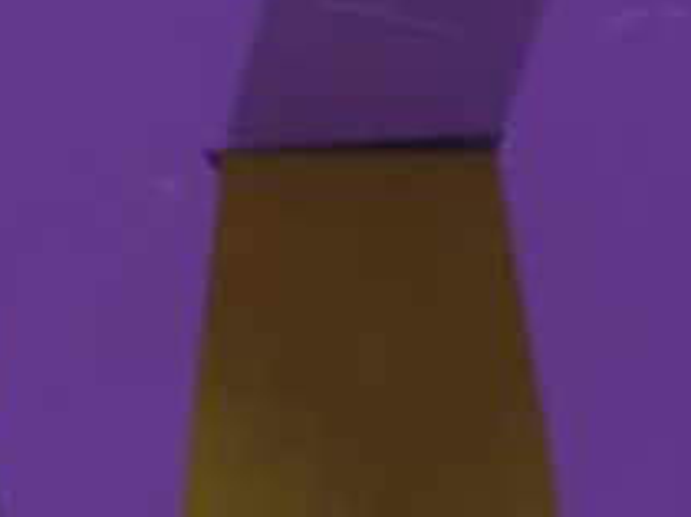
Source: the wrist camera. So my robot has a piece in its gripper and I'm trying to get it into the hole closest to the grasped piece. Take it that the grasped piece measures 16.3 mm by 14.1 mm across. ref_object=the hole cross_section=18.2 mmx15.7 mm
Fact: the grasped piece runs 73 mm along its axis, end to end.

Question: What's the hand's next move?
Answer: Roll the piece 4 deg anticlockwise, as seen from its back end. Then guide it straight in.
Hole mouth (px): (359, 222)
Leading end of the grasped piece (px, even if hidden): (359, 222)
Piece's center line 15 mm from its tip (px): (363, 358)
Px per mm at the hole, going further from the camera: 15.3

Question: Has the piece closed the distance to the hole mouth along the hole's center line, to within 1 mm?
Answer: Yes
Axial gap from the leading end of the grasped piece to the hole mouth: 0 mm
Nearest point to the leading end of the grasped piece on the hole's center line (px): (359, 223)
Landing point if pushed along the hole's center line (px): (359, 221)
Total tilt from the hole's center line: 0 deg
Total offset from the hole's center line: 0 mm
